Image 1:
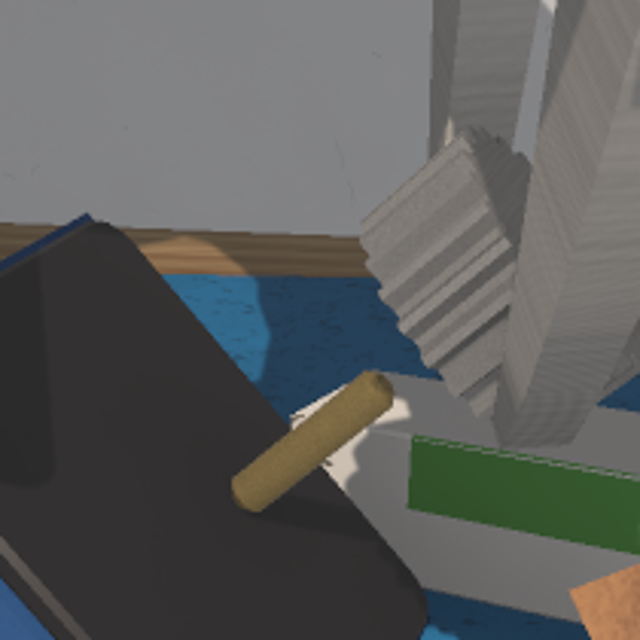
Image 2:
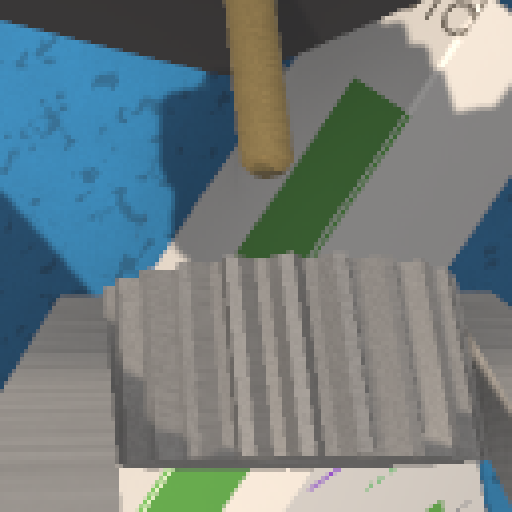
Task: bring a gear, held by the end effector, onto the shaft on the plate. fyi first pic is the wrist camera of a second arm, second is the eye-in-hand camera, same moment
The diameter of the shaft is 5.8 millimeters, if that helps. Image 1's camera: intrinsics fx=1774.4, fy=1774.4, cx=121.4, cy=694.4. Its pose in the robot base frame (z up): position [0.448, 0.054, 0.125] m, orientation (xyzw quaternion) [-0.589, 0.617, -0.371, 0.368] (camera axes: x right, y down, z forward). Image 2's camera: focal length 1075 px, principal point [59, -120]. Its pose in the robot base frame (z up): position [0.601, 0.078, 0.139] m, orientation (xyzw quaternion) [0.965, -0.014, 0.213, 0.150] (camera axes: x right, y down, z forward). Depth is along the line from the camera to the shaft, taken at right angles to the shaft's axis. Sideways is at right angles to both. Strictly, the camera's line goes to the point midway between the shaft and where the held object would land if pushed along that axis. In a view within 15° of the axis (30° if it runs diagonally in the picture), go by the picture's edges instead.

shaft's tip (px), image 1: [385, 383]
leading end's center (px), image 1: [457, 327]
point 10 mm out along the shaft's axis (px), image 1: [445, 335]
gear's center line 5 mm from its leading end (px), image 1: [488, 302]
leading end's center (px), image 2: [275, 288]
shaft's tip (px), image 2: [268, 173]
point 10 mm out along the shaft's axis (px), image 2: [278, 270]
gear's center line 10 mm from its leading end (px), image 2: [286, 395]
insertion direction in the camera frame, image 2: [-0.01, -0.86, 0.51]
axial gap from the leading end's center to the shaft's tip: 12 mm
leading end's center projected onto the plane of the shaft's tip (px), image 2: [263, 173]
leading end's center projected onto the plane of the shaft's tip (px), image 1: [385, 385]
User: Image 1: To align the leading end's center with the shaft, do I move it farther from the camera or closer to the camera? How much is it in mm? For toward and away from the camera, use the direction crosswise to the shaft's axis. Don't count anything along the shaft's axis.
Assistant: 1 mm farther
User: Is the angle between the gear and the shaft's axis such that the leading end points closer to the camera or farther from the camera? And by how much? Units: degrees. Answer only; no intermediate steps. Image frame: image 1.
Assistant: 0 degrees
